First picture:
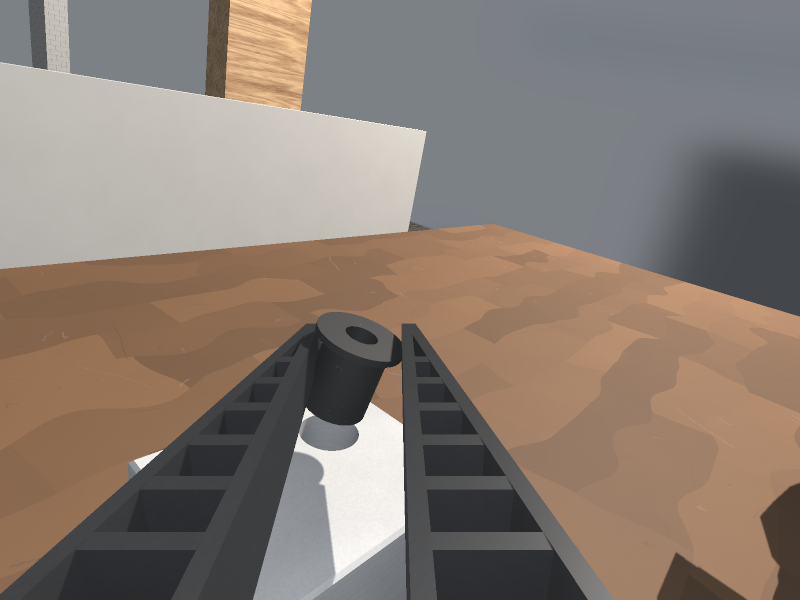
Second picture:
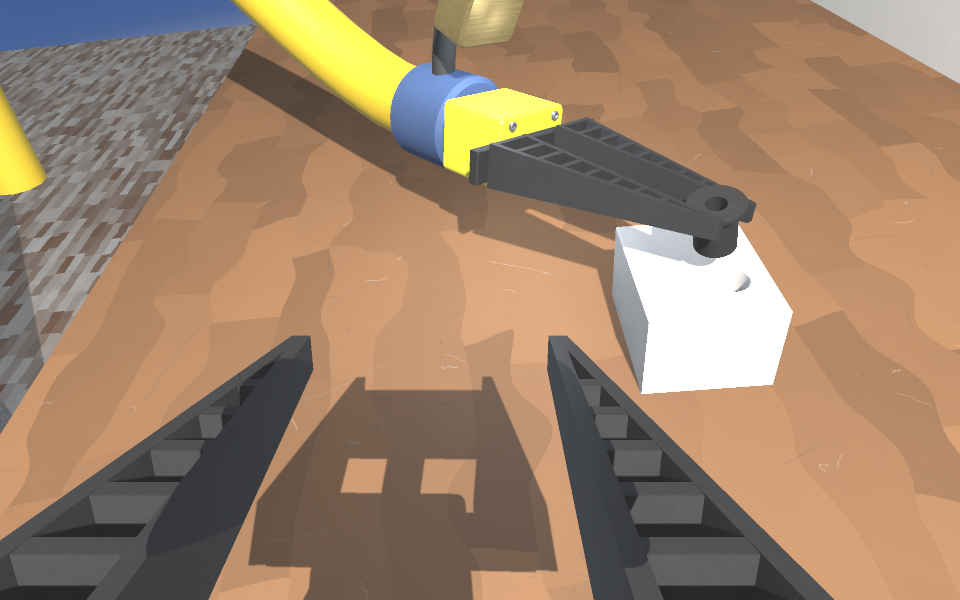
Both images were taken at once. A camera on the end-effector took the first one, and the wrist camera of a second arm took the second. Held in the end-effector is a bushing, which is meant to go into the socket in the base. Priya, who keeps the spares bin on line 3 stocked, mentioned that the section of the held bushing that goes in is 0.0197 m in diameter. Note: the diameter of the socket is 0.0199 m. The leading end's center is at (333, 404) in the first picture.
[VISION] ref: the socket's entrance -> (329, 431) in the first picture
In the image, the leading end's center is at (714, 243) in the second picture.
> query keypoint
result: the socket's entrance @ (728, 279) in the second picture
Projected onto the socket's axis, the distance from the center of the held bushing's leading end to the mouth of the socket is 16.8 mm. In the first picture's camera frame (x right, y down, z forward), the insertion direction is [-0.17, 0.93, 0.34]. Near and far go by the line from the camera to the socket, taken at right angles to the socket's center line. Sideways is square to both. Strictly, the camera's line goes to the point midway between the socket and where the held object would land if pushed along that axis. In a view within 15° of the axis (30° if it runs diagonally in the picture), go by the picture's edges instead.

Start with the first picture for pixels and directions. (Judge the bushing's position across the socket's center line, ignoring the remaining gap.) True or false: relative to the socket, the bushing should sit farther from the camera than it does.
True
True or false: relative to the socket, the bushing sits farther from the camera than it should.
False
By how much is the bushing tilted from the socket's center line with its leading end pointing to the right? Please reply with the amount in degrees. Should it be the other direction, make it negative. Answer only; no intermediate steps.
-12
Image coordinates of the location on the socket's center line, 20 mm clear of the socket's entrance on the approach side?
(337, 378)
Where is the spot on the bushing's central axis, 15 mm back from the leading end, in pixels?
(350, 362)
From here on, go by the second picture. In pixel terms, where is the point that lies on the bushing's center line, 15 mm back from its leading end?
(715, 219)
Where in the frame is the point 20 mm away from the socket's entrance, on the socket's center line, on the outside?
(735, 244)
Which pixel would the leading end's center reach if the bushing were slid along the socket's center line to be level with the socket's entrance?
(710, 272)
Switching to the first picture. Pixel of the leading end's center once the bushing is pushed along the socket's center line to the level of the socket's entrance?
(326, 450)
